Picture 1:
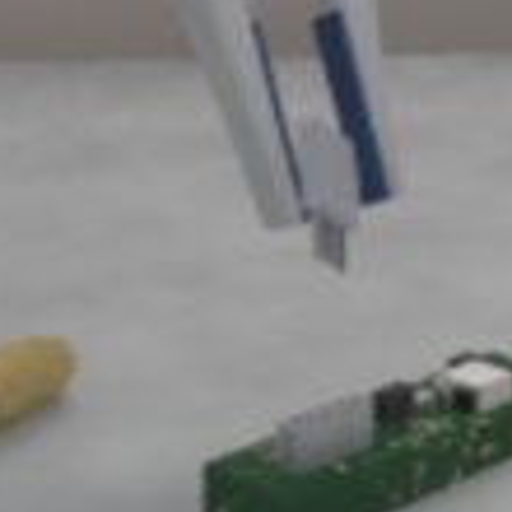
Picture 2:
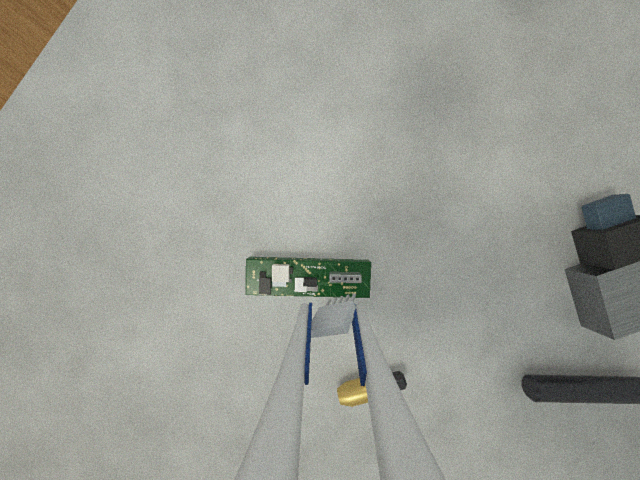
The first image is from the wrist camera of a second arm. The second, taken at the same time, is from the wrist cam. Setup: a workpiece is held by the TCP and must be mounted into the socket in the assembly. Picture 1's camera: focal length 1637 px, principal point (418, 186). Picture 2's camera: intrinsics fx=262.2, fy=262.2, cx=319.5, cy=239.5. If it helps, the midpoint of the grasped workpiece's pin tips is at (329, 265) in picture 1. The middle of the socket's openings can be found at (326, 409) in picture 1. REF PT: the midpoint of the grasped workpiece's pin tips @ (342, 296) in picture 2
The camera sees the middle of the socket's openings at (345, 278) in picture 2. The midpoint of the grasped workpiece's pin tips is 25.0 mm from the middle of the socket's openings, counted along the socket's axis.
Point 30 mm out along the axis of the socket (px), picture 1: (325, 246)
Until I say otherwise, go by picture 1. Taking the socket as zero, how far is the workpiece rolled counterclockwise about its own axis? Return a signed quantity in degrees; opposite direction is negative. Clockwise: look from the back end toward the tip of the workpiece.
26.5
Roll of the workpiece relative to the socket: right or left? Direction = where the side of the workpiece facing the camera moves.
Right
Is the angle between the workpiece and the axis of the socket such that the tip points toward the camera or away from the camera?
Toward
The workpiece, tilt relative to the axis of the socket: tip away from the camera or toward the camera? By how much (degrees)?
Toward, 30.1 degrees
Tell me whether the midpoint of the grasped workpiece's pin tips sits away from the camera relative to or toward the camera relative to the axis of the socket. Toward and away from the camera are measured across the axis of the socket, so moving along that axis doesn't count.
Away
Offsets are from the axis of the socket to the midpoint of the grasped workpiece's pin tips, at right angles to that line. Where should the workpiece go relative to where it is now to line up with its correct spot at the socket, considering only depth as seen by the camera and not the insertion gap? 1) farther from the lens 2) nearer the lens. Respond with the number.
2
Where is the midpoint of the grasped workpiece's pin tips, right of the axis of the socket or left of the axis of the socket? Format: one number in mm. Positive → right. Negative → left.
1
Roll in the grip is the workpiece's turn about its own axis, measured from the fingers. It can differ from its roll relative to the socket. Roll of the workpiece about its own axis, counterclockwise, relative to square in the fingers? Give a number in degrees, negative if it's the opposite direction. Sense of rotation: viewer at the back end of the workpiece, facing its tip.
30.6
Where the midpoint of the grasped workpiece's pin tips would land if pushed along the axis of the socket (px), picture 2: (338, 284)
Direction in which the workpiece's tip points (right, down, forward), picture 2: [0.35, -0.43, 0.83]
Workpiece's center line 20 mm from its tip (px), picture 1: (328, 155)
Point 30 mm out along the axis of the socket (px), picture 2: (352, 293)
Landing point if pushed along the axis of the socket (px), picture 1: (330, 397)
